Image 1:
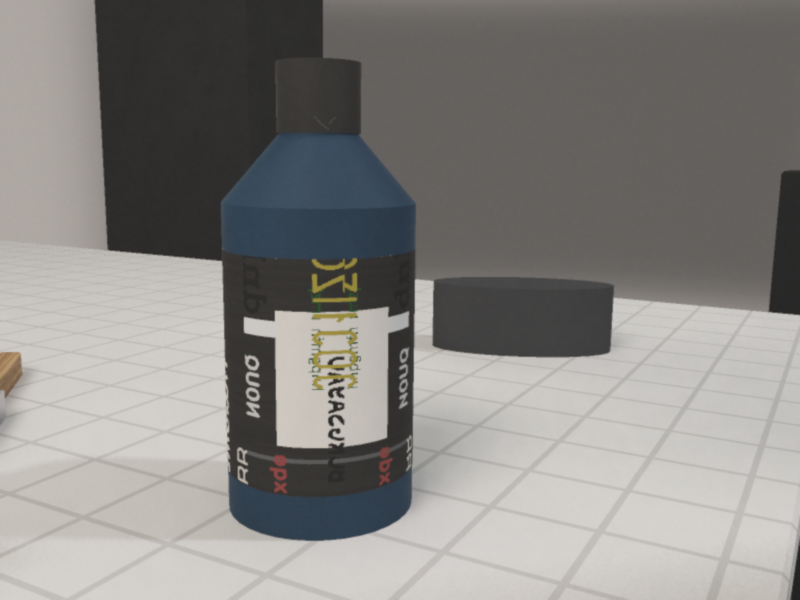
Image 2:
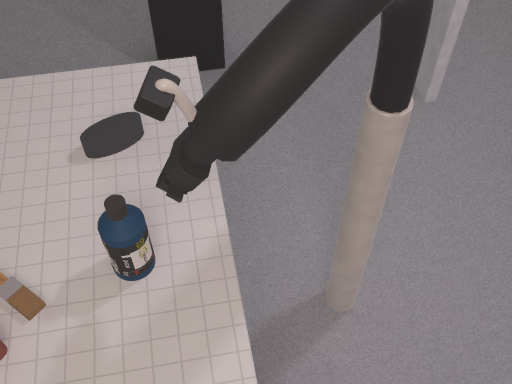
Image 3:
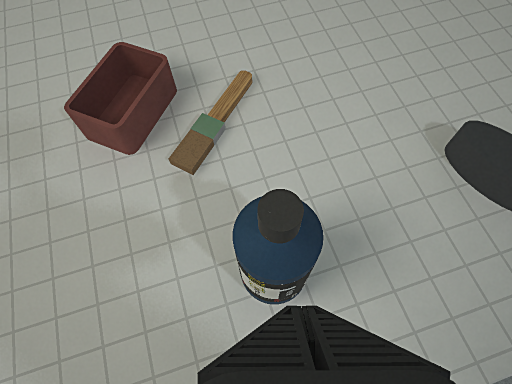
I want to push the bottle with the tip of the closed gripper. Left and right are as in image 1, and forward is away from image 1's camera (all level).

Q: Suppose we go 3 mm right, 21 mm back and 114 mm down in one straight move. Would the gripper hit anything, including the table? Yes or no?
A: No
